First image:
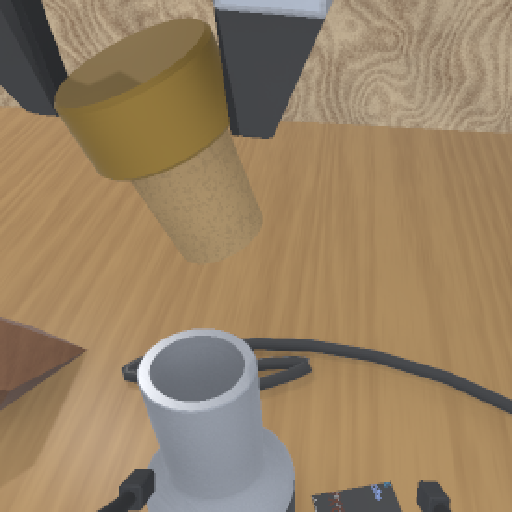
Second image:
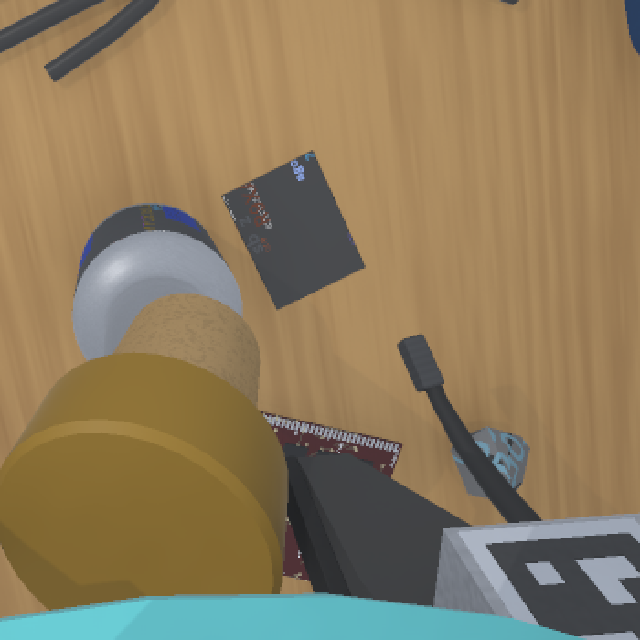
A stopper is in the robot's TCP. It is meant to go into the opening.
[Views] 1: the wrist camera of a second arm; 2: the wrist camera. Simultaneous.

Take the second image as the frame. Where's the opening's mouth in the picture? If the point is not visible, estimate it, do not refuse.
(173, 403)
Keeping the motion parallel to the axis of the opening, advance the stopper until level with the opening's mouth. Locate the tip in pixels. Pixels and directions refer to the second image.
(177, 301)
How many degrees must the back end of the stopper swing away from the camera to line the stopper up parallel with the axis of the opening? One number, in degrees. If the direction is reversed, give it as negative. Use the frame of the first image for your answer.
0
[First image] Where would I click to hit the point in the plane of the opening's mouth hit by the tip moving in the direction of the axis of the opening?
(230, 313)
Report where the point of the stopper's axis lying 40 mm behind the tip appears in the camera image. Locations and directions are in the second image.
(133, 532)
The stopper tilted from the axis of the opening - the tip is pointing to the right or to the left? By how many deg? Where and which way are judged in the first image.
right, 19°
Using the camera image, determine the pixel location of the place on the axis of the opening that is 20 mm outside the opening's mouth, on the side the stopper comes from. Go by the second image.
(183, 454)
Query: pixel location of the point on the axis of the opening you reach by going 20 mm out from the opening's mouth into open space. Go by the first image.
(185, 309)
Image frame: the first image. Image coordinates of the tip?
(220, 233)
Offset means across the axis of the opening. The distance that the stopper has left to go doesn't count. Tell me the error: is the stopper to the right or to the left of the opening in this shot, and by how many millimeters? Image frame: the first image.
To the right, 11.9 millimeters
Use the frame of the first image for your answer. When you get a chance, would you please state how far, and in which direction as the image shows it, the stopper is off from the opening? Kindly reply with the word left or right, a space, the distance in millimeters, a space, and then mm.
right 11.9 mm
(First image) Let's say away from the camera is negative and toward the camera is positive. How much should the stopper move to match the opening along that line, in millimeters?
+21.4 mm
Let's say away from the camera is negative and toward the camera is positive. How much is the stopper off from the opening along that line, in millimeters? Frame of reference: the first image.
-21.4 mm
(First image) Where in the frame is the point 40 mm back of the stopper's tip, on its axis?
(136, 75)
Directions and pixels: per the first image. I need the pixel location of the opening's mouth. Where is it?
(197, 366)
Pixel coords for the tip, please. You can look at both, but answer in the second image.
(192, 353)
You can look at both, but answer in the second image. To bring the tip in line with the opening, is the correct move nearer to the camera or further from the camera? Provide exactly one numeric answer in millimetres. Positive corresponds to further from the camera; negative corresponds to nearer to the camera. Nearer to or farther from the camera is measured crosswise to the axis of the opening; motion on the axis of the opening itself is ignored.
+23.8
